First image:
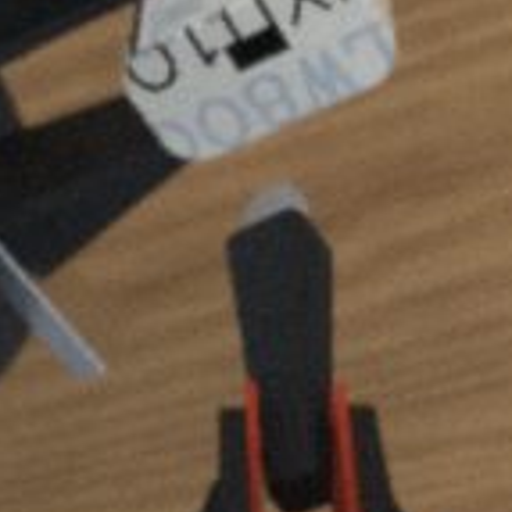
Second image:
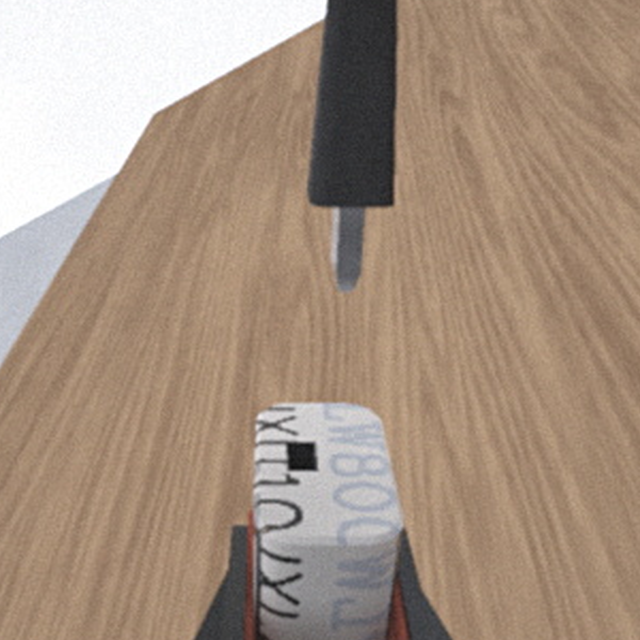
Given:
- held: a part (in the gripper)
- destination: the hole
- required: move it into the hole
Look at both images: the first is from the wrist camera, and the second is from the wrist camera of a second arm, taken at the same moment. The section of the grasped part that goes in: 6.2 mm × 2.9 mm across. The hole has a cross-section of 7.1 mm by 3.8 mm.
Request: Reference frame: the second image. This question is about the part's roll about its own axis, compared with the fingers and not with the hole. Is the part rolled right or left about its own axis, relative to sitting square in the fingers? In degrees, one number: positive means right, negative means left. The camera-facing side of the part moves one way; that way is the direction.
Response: 31.0
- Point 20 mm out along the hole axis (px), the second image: (306, 323)
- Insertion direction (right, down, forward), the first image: [0.02, -0.65, 0.76]
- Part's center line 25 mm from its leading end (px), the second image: (357, 57)
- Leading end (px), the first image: (274, 193)
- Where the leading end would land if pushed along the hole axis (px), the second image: (333, 456)
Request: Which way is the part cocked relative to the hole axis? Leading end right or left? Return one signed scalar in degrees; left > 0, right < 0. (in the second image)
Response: -0.2
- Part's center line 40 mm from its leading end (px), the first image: (296, 458)
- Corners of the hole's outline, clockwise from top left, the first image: (224, 48), (275, 24), (289, 47), (239, 71)
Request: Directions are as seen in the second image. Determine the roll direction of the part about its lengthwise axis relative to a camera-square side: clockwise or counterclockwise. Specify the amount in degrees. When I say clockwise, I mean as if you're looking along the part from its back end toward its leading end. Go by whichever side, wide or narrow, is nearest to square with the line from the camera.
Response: Counterclockwise, 7.5°
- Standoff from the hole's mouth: 24.9 mm
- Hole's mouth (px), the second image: (301, 455)
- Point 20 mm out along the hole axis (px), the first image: (257, 139)
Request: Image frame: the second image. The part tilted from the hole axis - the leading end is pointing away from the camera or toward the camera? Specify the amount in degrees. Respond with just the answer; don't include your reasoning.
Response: Toward, 2.3°
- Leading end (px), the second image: (344, 286)
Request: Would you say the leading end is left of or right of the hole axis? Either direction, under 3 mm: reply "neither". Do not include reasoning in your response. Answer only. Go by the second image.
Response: Right
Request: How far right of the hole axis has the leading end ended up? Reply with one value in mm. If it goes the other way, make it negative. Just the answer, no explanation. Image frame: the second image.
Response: 4.4
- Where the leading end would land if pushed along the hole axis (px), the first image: (272, 74)
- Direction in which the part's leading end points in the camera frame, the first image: [-0.02, -0.64, 0.77]
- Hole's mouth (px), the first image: (257, 47)
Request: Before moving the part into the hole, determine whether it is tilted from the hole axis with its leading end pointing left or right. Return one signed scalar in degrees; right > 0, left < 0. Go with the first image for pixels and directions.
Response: -2.0
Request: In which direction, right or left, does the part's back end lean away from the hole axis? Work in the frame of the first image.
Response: Right
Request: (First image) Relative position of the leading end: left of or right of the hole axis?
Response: Right
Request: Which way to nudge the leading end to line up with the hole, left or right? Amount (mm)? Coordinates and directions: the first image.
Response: Left, 1.9 mm
